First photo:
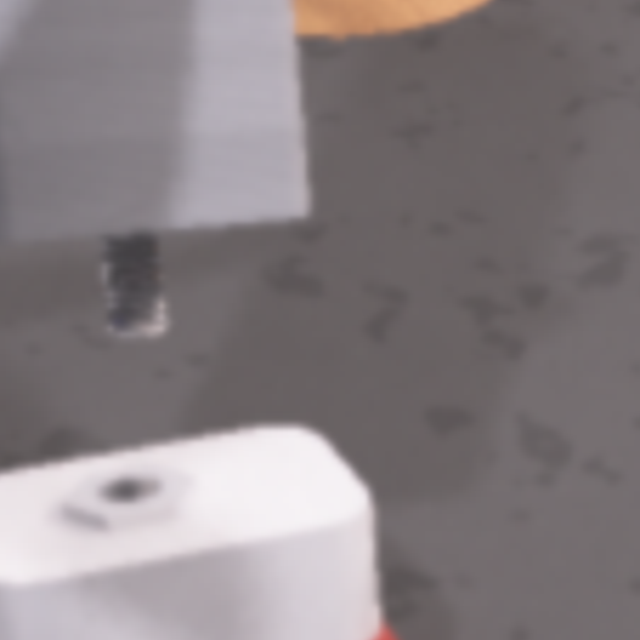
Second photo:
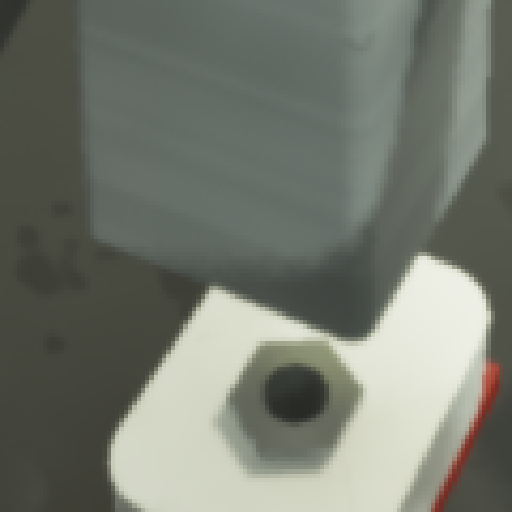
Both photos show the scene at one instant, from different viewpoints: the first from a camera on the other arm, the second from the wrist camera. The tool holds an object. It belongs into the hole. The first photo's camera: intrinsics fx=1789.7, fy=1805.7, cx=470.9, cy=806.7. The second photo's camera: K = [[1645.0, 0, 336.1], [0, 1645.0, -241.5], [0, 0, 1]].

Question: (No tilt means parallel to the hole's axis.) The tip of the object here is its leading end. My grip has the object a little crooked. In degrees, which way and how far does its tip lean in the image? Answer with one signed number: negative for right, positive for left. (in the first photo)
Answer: 2.8°

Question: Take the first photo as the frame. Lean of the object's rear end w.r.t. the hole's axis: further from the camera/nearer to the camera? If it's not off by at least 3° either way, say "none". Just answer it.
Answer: none

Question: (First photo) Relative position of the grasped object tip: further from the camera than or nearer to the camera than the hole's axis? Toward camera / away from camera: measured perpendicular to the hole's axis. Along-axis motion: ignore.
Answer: Further

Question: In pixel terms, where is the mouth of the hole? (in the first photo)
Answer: [130, 489]

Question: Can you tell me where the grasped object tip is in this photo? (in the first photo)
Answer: [137, 328]

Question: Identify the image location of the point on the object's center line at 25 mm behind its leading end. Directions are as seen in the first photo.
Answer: [110, 62]

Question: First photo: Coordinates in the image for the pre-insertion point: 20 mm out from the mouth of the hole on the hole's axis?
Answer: [99, 298]

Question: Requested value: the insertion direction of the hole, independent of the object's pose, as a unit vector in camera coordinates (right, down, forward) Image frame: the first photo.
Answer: [0.05, 0.84, 0.54]

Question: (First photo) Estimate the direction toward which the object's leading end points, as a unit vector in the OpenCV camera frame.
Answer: [0.01, 0.87, 0.50]

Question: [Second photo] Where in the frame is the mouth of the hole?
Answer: [295, 393]

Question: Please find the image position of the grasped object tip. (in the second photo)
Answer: [293, 266]

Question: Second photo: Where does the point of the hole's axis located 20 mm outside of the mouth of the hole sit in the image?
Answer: [293, 274]

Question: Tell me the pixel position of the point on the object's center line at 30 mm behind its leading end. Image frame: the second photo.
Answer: [290, 45]

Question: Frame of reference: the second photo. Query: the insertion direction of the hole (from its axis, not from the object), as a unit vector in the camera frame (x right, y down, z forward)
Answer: [0.00, 0.81, 0.58]

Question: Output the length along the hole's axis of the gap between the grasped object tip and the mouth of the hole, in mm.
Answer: 15.9 mm

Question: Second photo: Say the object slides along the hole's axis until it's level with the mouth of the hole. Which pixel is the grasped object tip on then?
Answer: [295, 359]

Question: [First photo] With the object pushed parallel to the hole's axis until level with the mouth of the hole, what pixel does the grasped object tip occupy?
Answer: [160, 476]
